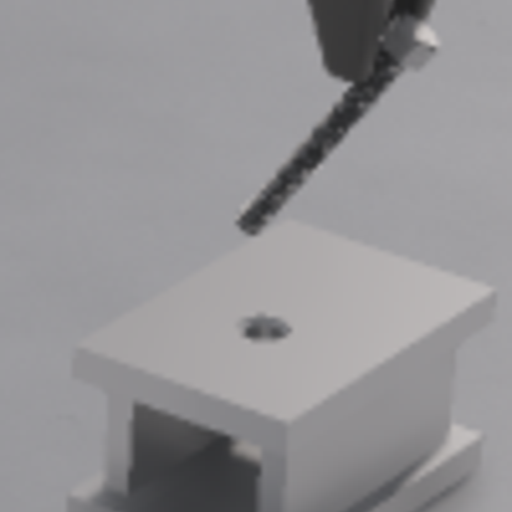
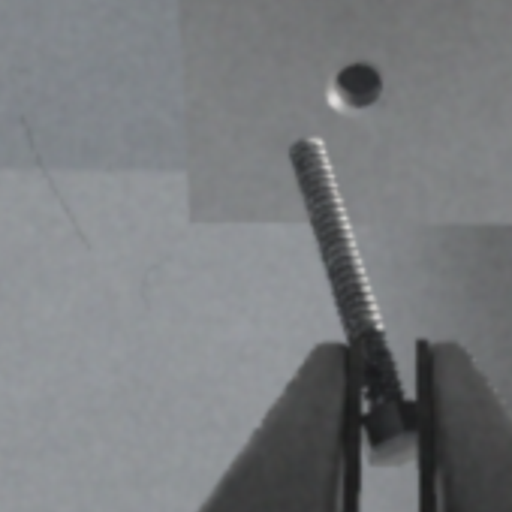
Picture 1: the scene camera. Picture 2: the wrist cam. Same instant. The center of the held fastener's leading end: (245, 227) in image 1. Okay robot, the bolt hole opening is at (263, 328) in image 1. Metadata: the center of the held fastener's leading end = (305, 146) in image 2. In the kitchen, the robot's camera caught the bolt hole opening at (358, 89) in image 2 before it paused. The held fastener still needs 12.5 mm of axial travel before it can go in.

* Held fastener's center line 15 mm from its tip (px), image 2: (357, 308)
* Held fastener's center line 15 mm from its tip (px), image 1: (342, 117)
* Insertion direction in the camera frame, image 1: [-0.01, 0.87, 0.50]

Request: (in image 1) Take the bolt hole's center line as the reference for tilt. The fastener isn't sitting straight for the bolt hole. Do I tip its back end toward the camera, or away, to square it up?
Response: Away

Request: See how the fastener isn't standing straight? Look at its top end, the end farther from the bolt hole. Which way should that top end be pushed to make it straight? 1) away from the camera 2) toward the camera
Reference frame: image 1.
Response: 1
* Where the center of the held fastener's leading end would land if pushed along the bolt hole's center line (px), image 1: (237, 341)

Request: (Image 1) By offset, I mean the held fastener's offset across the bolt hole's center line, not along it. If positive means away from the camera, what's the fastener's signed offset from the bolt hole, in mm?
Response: -3.1 mm

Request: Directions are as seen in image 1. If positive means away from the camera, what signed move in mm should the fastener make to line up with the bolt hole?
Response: +3.1 mm
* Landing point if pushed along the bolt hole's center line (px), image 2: (312, 85)

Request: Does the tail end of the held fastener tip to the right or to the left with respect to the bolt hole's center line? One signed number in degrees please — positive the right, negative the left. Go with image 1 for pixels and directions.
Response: 35

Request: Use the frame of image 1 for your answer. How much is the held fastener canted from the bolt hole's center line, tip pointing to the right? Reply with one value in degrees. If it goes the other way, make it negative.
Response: -35
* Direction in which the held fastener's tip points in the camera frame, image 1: [-0.57, 0.66, 0.49]
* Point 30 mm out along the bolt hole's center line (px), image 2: (351, 259)

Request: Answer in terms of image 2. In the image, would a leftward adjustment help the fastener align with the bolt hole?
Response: No

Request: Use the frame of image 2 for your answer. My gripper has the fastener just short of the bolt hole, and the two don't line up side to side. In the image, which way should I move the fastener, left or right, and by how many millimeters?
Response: Right, 4.0 mm
